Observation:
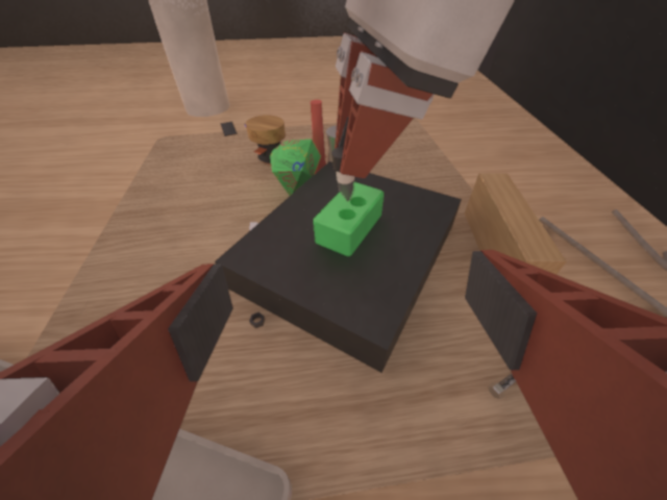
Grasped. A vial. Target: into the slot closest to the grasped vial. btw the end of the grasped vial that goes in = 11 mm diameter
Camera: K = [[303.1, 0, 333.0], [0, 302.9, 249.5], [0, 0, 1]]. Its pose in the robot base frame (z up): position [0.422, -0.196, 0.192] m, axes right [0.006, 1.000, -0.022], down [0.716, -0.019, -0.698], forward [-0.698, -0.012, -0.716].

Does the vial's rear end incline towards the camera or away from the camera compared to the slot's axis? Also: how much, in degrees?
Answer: towards, 2.4°
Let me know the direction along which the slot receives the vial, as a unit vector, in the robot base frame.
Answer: [0.00, 0.00, -1.00]
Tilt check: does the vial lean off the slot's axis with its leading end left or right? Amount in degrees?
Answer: right, 5.9°
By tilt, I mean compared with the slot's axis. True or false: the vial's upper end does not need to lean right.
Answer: false
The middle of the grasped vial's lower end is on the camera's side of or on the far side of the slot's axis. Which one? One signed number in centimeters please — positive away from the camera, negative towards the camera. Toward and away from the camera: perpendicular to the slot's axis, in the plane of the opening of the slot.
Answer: 0.31
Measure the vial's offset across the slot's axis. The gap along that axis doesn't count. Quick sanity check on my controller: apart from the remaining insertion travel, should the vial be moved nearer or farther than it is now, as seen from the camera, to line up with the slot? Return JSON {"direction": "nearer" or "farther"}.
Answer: {"direction": "nearer"}
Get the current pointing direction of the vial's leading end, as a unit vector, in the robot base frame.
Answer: [-0.04, 0.11, -0.99]
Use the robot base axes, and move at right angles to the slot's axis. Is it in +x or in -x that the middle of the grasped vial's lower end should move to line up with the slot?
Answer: +x
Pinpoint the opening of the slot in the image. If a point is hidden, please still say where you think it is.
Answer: (347, 213)
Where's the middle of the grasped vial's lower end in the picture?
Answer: (348, 200)
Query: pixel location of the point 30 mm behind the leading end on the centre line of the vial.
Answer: (343, 163)
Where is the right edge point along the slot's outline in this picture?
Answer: (356, 213)
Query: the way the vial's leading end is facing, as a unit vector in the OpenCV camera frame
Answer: [0.13, 0.67, 0.74]
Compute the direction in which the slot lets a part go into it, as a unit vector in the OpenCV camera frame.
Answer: [0.02, 0.70, 0.72]
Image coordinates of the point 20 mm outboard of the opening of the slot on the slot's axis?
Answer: (347, 190)
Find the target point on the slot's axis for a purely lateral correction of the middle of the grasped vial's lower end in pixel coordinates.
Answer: (347, 203)
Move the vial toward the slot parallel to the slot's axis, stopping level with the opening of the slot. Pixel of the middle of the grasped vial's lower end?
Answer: (348, 211)
